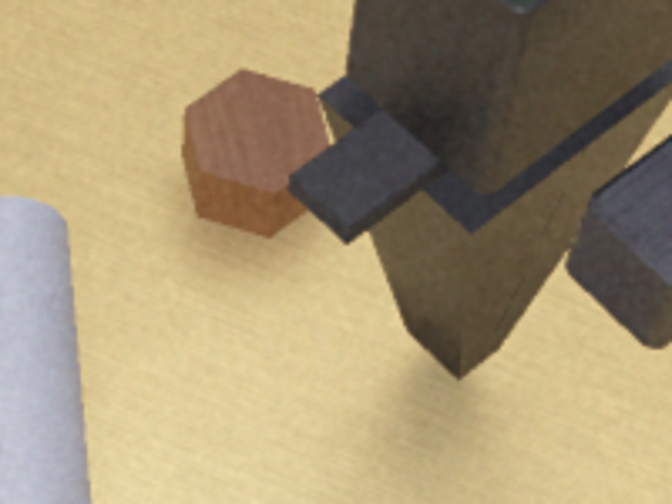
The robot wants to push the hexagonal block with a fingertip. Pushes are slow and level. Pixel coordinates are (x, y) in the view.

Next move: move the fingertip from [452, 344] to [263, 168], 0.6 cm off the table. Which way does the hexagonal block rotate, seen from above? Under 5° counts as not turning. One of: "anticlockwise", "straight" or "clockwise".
straight
